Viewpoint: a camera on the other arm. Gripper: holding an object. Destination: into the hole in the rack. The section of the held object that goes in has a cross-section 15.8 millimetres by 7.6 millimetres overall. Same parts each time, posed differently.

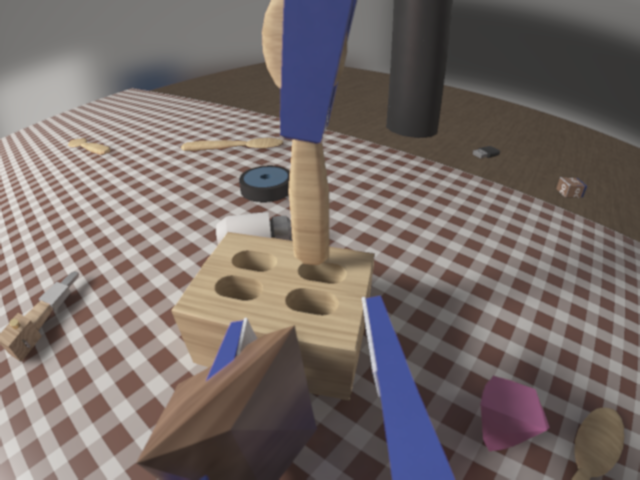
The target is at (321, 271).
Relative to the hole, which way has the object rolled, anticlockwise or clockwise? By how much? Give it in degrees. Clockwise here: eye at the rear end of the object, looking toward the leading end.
Anticlockwise, 4°

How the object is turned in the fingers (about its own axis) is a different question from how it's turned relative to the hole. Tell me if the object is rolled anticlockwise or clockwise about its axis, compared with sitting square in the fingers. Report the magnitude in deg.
0°

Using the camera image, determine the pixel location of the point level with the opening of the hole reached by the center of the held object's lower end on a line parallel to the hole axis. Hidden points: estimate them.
(311, 265)

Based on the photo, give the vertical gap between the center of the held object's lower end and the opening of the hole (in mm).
2.9 mm

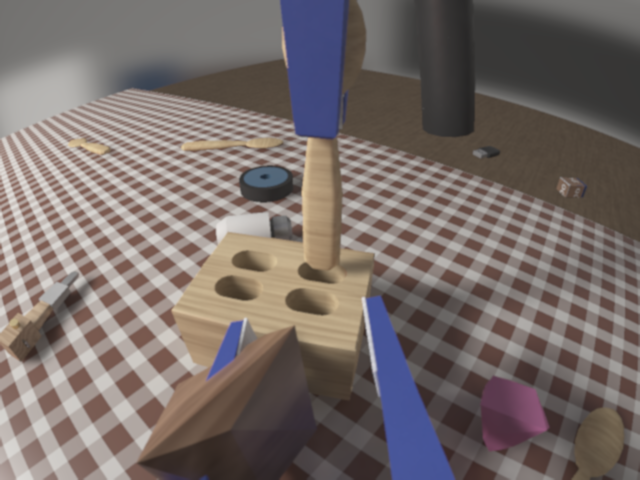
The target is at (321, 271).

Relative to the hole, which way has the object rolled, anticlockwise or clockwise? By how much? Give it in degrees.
0°

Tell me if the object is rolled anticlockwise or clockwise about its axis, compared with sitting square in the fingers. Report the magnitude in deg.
0°

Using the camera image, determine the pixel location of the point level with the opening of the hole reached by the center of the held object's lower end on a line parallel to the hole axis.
(321, 271)

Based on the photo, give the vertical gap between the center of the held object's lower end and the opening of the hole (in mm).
3.3 mm

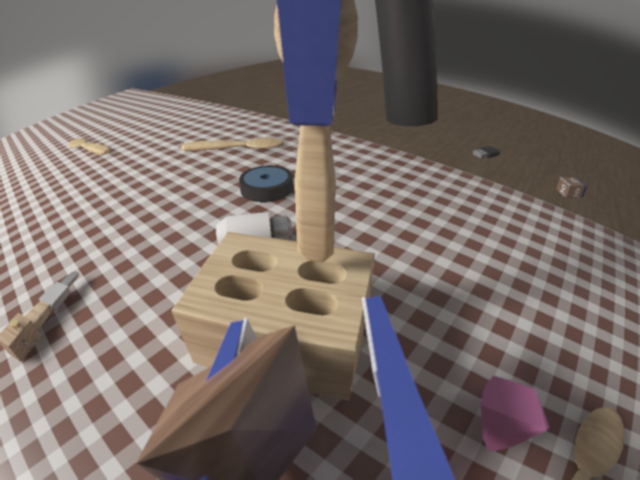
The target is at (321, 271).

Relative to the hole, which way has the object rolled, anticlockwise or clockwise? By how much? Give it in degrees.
0°

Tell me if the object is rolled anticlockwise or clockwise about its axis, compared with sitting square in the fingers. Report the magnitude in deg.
Clockwise, 8°

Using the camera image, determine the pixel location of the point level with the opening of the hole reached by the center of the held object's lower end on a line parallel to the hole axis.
(315, 271)

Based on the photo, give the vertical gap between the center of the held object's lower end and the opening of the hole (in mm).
7.7 mm

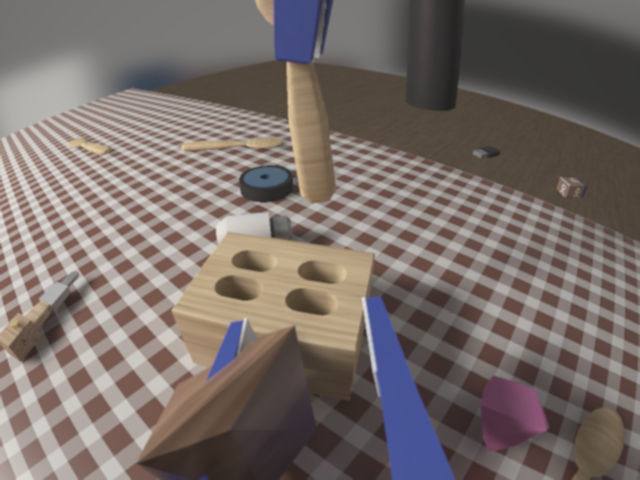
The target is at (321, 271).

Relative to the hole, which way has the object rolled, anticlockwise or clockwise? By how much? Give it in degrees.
Anticlockwise, 16°

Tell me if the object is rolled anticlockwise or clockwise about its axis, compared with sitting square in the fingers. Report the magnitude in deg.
Anticlockwise, 17°

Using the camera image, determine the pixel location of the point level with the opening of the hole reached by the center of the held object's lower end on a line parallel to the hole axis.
(319, 246)

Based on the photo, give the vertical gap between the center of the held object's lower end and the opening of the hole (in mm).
26.2 mm

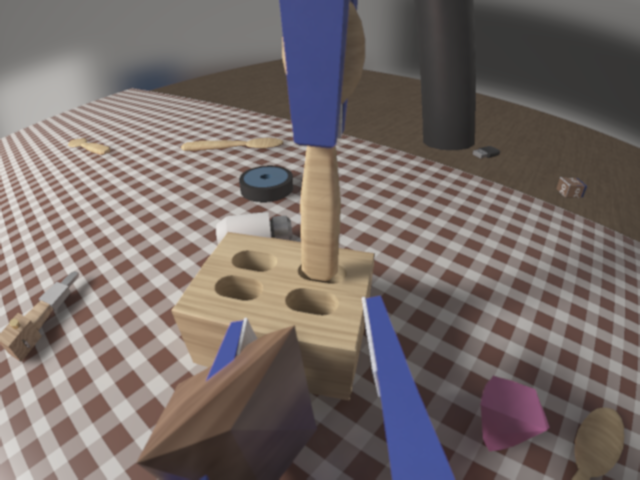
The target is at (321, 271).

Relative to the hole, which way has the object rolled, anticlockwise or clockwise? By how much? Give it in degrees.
0°

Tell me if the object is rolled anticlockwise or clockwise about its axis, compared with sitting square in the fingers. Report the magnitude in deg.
0°

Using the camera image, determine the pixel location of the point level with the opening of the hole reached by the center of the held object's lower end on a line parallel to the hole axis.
(319, 276)

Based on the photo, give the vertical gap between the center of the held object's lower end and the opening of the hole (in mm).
0.2 mm

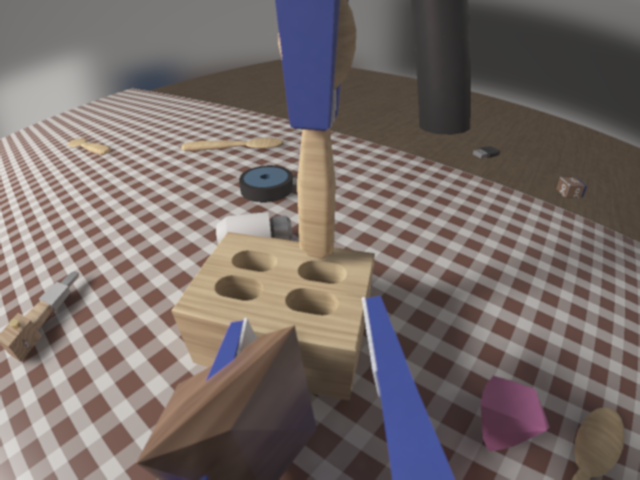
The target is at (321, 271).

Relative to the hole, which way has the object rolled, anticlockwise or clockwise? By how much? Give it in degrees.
Clockwise, 2°

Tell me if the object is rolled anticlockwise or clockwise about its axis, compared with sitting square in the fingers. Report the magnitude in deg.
Clockwise, 2°

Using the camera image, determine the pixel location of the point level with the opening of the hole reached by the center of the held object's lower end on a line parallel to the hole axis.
(316, 259)

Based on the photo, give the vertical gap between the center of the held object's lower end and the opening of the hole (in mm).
3.2 mm

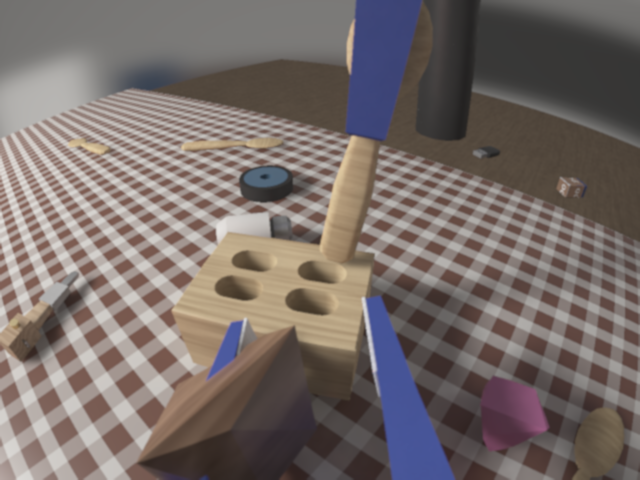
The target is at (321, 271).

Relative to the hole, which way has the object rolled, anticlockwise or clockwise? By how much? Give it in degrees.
Anticlockwise, 2°

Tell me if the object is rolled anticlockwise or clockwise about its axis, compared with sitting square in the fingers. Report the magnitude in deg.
0°

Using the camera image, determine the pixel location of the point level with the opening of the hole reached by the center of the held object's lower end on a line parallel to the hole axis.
(334, 264)

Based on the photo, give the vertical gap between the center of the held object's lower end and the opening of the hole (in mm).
3.4 mm

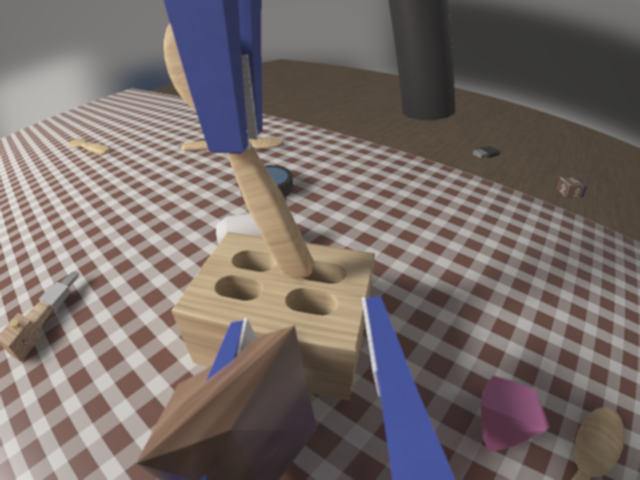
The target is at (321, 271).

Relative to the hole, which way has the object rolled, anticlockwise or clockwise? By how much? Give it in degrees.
0°

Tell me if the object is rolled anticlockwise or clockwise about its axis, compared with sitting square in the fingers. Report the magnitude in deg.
Anticlockwise, 1°

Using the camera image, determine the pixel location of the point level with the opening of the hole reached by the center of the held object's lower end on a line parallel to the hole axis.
(301, 278)

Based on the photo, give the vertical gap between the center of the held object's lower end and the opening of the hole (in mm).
2.6 mm
